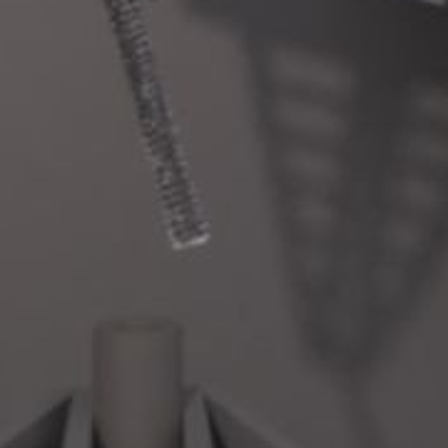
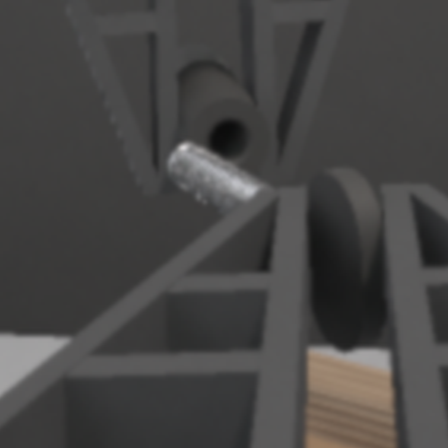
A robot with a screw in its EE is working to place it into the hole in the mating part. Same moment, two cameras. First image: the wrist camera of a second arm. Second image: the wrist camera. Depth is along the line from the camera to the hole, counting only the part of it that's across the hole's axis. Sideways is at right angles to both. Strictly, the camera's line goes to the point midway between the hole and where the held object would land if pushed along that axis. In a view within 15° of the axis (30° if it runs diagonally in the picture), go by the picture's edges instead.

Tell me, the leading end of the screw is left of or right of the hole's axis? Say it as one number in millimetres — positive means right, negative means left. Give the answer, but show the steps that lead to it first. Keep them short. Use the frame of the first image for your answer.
Tip at [191, 243], hole at [137, 324]
Gap along the axis ≈ 7.9 mm
Pushed straight in, it lands at [192, 325]
Its miss has a component of 54.7 px right
Scale that way ≈ 10.08 px/mm
Offset = 54.7 / 10.08 = 5.4 mm
Final answer: 5.4
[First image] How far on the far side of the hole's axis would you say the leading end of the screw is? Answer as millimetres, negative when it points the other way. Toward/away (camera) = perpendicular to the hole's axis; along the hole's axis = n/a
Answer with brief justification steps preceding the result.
The first image: tip at [191, 243], hole at [137, 324]
The second image: tip at [186, 164], hole at [228, 141]
Let g be the gap along the axis, d the offset away from the first image's camera, and s the offset to the right in the first image
s ≈ 5.4 mm
In the first image it looks 7.7 mm out along the axis: 0.98 g + 0.18 d = 7.7
In the second image it looks -0.5 mm out along the axis: 0.29 g + 0.83 d - 0.48 s = -0.5
Solving: g = 7.9 mm, d = -0.2 mm
Final answer: -0.2
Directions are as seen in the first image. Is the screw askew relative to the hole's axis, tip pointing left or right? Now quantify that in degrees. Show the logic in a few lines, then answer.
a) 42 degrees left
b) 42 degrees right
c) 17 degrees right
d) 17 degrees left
Tip at [191, 243]
20 mm back along its center line: [135, 51]
If it were straight, that would be at [190, 43]
The difference has a component of 54.9 px left
At about 9.67 px/mm, that's 54.9 / 9.67 = 5.7 mm
Its back end leans asin(5.7 / 20) = 17° that way, so its tip points right
Final answer: c
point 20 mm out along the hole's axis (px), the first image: [137, 120]
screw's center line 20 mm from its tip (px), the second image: [277, 218]
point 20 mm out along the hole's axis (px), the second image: [260, 198]
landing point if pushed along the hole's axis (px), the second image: [177, 143]
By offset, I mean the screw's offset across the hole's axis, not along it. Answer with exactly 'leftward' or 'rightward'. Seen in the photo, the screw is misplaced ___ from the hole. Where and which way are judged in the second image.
leftward
